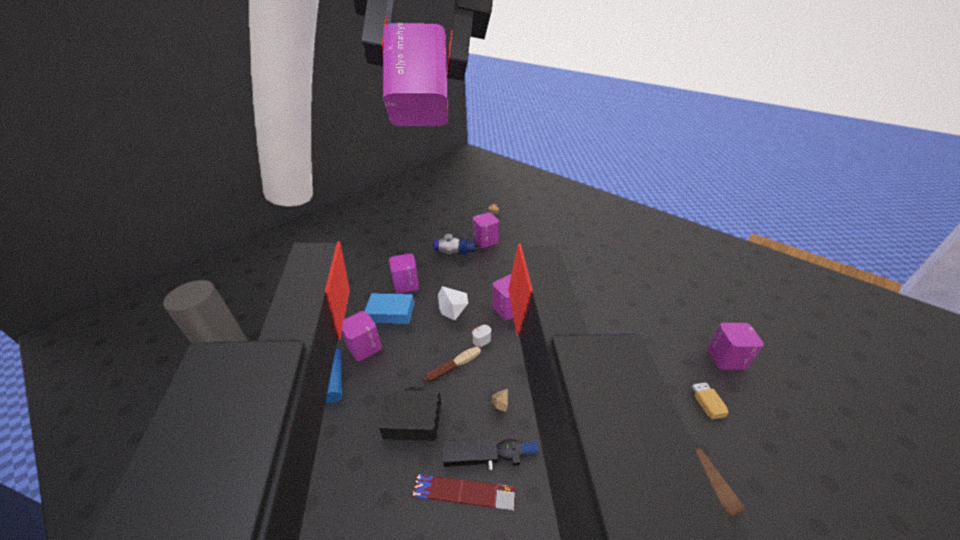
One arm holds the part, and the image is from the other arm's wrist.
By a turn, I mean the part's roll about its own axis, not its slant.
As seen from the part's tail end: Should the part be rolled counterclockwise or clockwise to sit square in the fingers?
Counterclockwise
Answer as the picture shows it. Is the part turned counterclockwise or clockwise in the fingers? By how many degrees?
Counterclockwise, 6°
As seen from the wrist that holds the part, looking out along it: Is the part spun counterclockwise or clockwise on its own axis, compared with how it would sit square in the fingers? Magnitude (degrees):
Clockwise, 6°
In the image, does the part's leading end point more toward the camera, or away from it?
Toward
